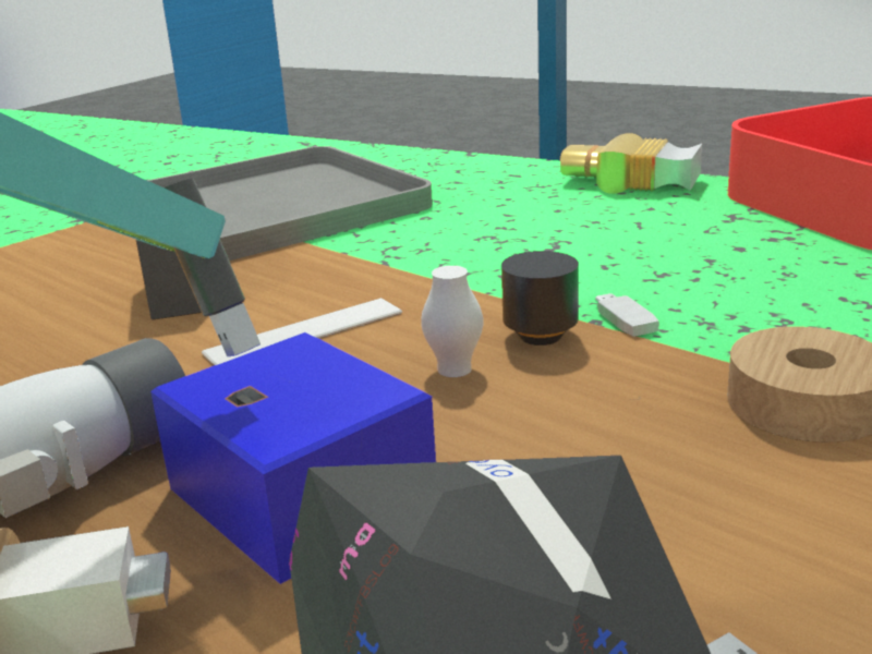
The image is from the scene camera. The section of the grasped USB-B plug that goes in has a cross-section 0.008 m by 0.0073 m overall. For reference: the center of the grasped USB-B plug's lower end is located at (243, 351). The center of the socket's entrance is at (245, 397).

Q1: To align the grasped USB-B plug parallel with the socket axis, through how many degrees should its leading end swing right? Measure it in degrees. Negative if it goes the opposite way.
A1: -14
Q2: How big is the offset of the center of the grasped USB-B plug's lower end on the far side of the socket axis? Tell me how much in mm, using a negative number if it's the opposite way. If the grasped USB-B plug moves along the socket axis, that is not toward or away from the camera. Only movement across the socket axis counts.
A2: -1.4
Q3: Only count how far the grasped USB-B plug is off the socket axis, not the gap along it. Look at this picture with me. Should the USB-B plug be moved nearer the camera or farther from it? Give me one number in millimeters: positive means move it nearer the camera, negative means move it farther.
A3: -1.4 mm
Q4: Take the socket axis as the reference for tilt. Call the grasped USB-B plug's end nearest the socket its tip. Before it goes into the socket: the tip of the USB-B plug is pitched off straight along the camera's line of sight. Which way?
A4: Toward the lens
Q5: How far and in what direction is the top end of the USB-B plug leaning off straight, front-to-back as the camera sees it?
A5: 19° away from the camera
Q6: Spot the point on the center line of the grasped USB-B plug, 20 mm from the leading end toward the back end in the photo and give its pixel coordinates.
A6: (212, 280)
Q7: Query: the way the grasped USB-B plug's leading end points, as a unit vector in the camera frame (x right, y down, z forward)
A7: [0.37, 0.92, 0.14]
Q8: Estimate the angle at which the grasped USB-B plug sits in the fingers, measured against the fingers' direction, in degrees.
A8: 53
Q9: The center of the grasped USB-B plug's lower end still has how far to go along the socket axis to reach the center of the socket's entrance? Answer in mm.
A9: 14.1 mm
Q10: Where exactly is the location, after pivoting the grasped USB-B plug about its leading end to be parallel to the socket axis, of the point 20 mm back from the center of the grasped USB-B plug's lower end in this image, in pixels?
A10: (232, 280)
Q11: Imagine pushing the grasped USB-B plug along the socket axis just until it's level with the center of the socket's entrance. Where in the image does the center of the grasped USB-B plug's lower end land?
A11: (250, 398)
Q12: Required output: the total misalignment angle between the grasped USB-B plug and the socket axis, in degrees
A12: 23
